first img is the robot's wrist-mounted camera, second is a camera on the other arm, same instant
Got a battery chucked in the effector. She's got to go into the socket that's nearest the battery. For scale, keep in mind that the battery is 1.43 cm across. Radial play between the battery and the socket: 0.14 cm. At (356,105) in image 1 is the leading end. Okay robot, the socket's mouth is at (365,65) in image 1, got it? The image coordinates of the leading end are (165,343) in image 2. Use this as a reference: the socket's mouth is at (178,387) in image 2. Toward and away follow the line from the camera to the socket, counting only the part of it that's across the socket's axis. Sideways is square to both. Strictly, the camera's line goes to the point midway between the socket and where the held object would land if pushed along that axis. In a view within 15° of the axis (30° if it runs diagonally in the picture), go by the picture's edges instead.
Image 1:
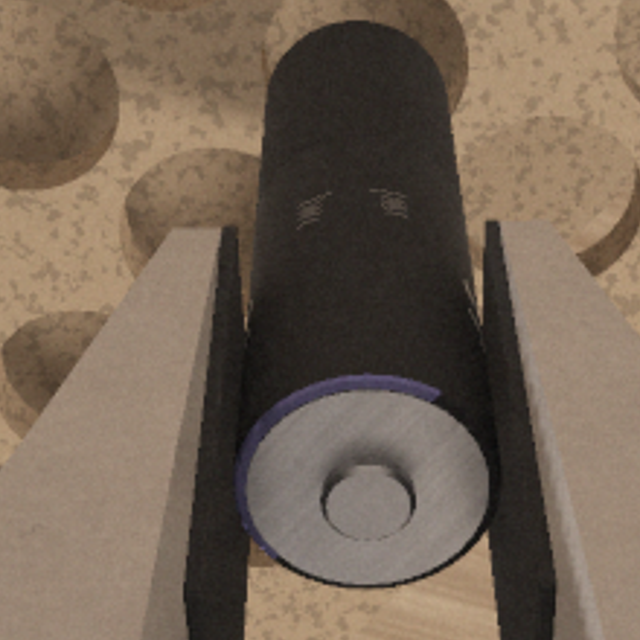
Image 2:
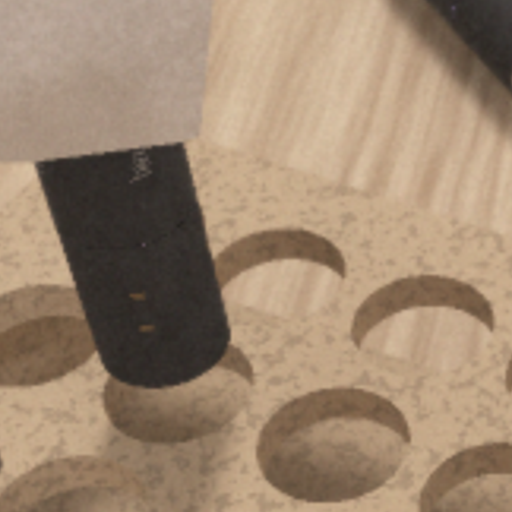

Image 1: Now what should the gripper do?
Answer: It's lined up and straight, so slide it straight in.
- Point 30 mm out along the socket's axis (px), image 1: (372,235)
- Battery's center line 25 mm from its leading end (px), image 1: (361,261)
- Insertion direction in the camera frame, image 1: [-0.04, -0.56, 0.83]
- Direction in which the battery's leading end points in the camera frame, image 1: [-0.04, -0.56, 0.83]
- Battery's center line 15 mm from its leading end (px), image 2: (136,244)
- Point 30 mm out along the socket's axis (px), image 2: (119,188)
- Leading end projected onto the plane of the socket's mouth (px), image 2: (180,392)
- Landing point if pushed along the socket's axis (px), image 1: (355,66)
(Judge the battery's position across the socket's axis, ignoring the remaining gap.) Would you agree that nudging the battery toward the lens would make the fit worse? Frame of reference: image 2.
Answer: Yes
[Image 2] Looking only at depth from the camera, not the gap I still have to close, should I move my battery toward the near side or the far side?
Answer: Toward the far side.
